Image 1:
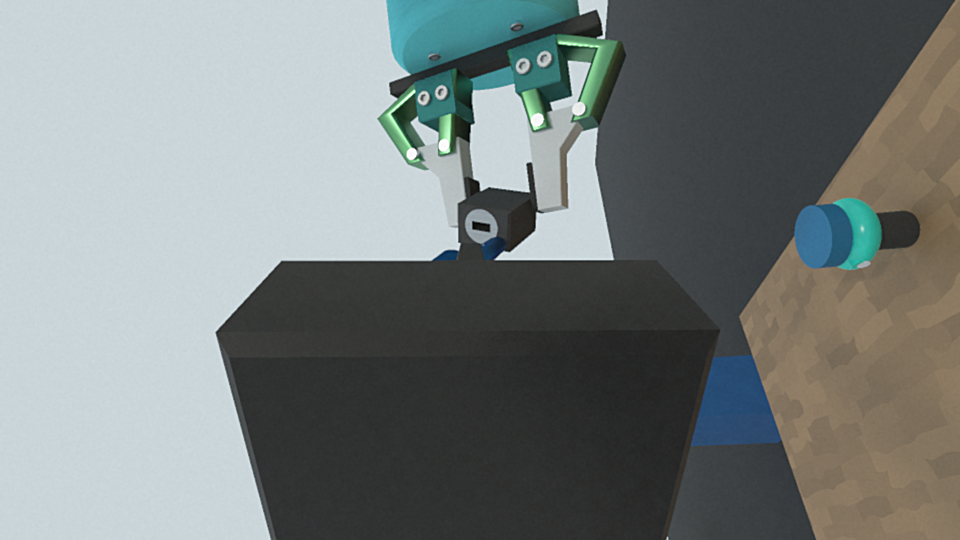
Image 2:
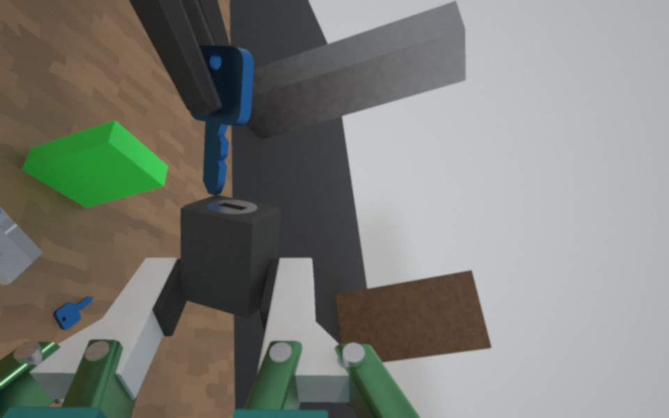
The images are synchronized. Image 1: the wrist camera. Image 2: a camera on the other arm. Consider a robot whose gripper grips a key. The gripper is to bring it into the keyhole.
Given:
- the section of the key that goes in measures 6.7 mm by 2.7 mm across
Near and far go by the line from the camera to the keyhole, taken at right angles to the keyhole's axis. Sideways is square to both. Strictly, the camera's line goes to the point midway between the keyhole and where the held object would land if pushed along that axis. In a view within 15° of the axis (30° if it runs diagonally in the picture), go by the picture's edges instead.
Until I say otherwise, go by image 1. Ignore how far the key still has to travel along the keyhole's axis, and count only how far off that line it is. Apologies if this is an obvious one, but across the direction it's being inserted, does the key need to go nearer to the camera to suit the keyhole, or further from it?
further
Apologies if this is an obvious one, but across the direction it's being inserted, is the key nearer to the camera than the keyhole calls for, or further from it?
nearer
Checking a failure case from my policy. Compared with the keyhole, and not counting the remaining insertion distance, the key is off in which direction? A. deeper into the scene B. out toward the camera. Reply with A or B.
B
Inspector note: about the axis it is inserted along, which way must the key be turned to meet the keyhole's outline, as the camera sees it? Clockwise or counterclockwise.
counterclockwise
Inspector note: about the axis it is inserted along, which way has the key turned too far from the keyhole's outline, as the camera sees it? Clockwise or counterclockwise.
clockwise
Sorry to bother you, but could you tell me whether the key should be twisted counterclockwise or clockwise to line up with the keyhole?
Counterclockwise
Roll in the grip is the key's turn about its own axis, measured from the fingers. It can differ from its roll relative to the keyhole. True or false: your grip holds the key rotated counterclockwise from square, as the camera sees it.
False
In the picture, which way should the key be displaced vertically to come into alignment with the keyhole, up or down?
Up
